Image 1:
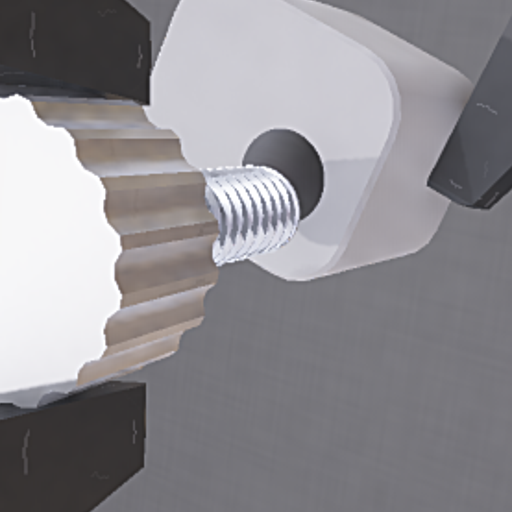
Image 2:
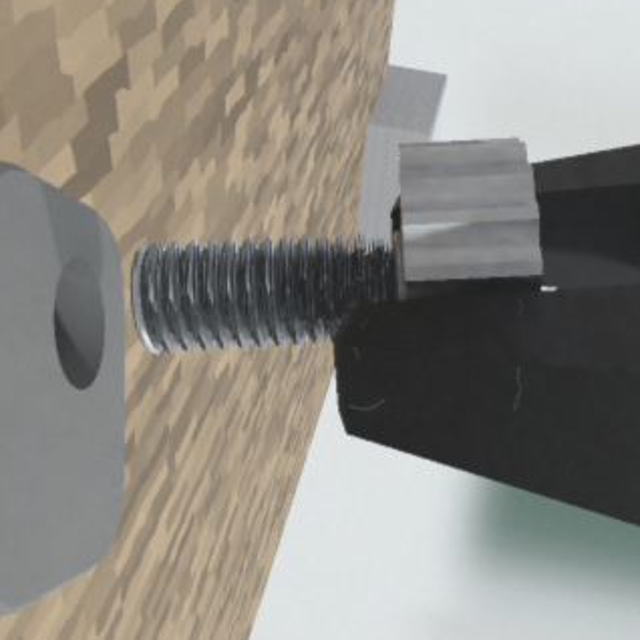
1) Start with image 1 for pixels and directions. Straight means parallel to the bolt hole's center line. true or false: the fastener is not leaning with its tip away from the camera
false

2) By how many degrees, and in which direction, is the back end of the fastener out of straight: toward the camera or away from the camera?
2°, toward the camera

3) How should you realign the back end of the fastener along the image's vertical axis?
Tilt it up

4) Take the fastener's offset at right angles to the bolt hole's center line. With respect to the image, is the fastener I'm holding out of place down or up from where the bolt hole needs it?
down

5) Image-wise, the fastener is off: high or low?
Low

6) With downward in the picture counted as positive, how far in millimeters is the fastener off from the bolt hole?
+3.6 mm
